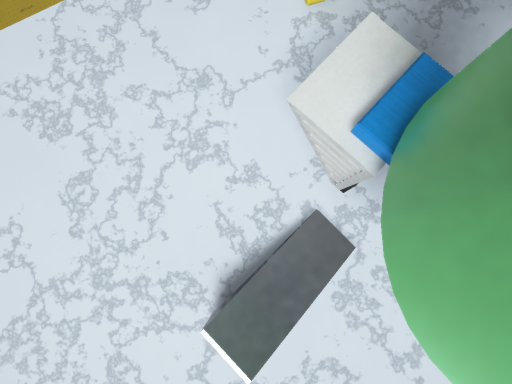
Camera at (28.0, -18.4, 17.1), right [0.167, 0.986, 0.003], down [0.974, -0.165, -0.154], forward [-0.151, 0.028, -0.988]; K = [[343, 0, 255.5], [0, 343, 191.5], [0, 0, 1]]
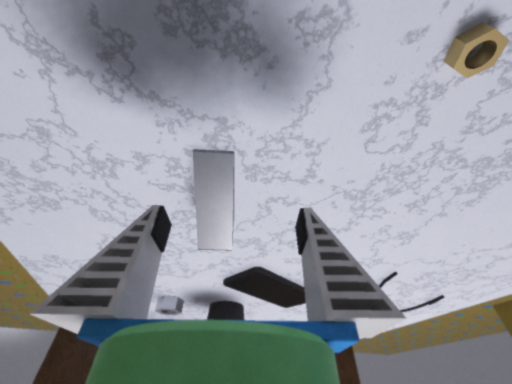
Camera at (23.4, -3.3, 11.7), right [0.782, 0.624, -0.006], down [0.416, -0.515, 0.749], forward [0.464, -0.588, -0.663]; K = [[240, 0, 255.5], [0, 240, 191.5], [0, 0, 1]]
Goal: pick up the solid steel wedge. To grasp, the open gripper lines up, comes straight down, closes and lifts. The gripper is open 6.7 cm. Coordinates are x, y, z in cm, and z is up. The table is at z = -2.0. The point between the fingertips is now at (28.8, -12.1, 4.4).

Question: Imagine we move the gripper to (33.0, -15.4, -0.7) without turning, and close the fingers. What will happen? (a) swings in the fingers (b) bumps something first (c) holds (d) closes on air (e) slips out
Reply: b
